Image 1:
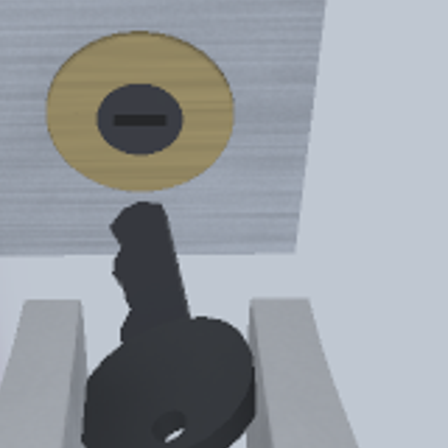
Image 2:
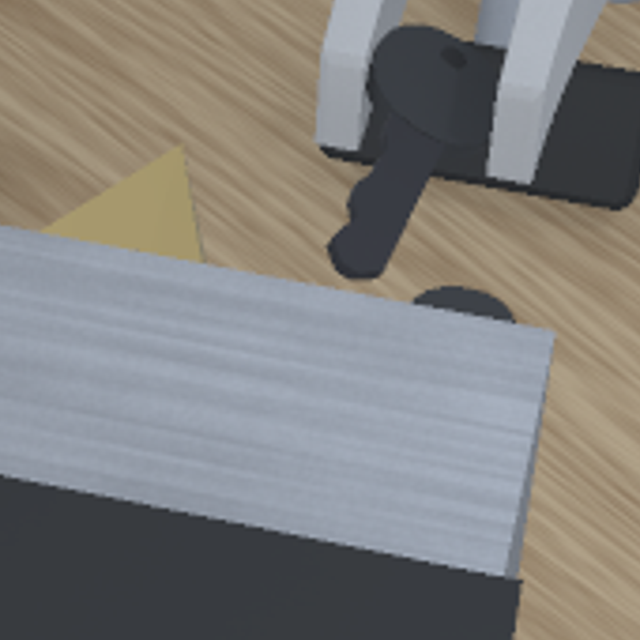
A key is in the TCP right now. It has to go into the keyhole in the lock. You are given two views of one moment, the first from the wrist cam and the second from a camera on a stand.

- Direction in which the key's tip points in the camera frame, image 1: [-0.10, -0.57, 0.82]
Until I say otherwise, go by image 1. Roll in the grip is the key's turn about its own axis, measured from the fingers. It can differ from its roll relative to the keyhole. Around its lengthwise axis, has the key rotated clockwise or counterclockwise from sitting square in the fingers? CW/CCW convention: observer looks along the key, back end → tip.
Counterclockwise
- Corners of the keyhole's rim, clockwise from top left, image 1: (113, 115), (166, 114), (166, 125), (113, 126)
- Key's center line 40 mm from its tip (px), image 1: (168, 398)
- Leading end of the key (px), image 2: (346, 271)
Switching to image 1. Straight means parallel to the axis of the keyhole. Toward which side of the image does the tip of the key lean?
Left
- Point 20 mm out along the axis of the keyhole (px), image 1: (137, 196)
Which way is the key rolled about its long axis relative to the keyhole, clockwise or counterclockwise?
Counterclockwise
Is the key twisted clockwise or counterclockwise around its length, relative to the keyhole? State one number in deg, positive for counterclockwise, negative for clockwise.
+22.6
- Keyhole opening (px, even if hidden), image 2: (299, 431)
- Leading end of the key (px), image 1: (134, 210)
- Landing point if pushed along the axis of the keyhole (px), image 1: (138, 95)
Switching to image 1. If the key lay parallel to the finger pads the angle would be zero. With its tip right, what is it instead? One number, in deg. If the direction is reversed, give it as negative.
-6.4
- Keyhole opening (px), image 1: (139, 120)
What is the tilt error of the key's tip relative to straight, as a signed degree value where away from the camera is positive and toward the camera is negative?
+10.4°
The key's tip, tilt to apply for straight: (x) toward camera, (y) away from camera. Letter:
x
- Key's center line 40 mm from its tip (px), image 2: (436, 88)
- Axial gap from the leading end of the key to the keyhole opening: 29.0 mm
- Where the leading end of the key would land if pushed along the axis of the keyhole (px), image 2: (297, 454)
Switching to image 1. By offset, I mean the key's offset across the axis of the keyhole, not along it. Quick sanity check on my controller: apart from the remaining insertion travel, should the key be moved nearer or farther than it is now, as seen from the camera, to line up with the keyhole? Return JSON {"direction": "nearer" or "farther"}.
{"direction": "farther"}
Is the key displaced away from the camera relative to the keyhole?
No
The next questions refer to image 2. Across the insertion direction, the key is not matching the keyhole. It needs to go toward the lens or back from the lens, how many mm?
Toward the lens, 5.0 mm.
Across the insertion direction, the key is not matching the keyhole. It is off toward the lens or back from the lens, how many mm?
Back from the lens, 5.0 mm.
